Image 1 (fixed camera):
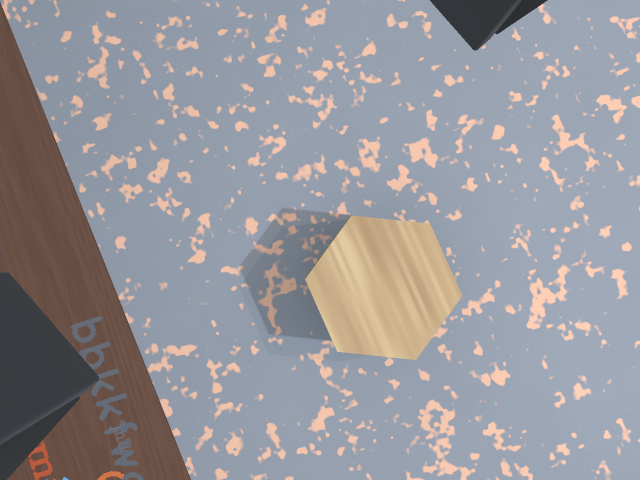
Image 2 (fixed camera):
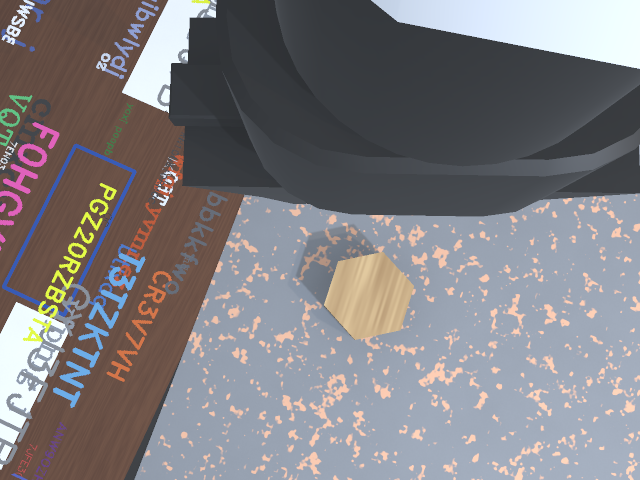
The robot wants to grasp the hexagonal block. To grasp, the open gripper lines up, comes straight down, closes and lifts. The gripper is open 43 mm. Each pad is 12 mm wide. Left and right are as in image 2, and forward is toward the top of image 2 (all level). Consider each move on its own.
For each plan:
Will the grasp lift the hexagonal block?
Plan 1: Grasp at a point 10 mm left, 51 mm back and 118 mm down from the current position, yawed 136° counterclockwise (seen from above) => No.
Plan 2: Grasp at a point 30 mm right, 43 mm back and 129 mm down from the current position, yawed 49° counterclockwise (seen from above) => No.
